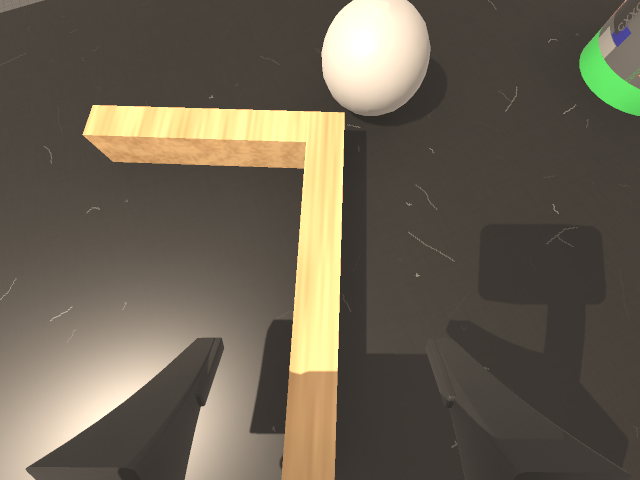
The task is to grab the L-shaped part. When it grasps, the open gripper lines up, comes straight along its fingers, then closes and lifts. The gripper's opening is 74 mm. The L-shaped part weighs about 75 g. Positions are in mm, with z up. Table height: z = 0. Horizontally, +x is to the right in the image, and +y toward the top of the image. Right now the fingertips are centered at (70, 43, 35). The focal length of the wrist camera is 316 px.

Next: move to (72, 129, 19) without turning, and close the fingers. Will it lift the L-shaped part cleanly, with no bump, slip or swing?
Yes.

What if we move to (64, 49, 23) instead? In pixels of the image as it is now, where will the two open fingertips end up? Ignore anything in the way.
(219, 325) and (401, 326)

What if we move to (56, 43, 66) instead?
(138, 340) and (409, 341)

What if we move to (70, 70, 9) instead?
(245, 281) and (403, 282)

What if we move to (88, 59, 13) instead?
(282, 304) and (448, 305)

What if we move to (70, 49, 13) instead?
(241, 326) and (410, 327)

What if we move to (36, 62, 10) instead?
(170, 298) and (330, 298)

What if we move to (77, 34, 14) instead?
(252, 363) and (430, 364)
